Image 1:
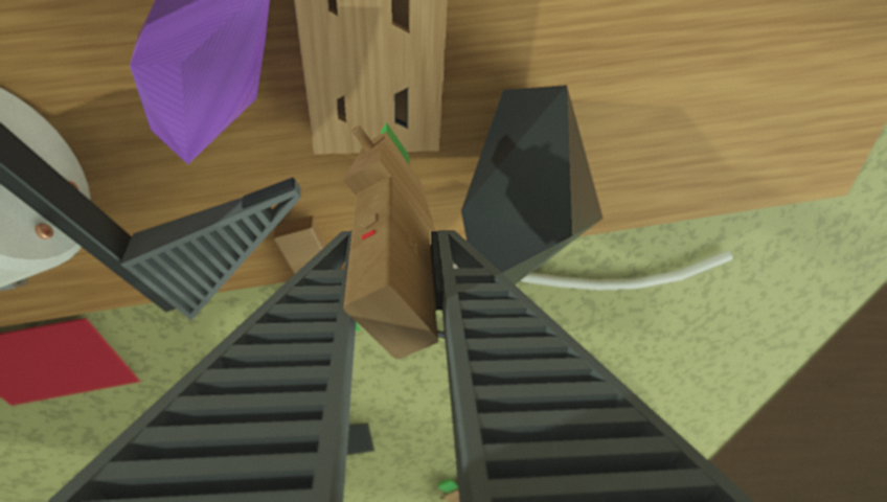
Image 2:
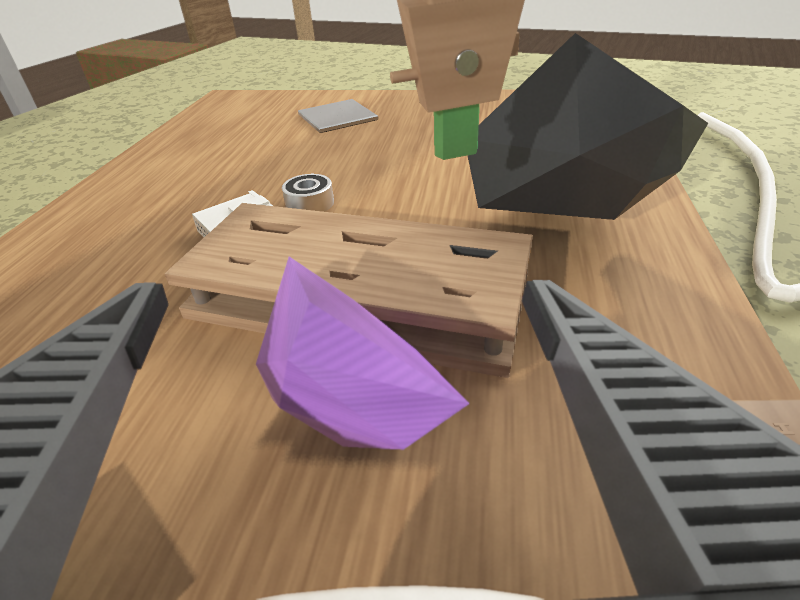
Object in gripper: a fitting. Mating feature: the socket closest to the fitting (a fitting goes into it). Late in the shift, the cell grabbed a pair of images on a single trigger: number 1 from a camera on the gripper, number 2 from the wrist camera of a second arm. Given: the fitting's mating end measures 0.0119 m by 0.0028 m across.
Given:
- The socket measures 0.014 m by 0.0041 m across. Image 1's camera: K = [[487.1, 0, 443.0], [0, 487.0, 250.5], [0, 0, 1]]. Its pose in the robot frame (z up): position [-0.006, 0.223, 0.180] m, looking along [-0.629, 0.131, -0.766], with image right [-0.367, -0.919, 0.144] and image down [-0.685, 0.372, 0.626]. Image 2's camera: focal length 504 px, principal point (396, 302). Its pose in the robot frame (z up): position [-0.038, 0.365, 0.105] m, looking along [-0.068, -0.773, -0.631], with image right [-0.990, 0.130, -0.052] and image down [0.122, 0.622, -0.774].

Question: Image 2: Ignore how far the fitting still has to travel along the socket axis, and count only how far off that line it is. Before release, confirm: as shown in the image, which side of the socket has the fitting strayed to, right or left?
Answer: Left

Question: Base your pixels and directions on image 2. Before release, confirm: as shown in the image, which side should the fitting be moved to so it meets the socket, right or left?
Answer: Right

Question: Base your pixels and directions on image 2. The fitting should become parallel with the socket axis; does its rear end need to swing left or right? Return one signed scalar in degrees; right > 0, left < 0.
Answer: 0.4

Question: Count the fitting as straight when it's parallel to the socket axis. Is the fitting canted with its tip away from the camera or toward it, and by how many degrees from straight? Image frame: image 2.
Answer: Tip away from the camera, 3.9°

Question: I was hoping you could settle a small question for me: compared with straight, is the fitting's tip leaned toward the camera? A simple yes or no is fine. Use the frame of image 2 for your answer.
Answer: No

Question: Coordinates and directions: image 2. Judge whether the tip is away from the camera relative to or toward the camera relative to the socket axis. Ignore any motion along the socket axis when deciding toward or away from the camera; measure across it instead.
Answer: toward

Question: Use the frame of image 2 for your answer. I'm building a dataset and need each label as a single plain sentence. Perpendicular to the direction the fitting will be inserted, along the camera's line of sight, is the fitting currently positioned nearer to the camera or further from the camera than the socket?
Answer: It is positioned nearer to the camera.

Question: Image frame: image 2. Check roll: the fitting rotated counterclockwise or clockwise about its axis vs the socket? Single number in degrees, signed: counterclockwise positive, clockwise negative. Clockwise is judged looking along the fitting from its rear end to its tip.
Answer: 31.9

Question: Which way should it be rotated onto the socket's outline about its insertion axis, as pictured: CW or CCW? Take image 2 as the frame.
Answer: CW
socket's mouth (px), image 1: (401, 108)
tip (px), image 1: (393, 140)
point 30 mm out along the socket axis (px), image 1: (409, 149)
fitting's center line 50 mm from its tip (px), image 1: (393, 250)
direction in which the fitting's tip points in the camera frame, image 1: [-0.08, -0.63, 0.77]
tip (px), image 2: (458, 154)
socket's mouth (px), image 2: (472, 252)
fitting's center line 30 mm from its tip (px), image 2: (460, 27)
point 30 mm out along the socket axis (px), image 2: (476, 157)
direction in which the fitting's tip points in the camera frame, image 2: [0.07, 0.73, 0.68]
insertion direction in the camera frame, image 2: [0.05, 0.77, 0.63]
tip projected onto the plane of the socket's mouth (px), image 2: (455, 258)
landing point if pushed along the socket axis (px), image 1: (387, 97)
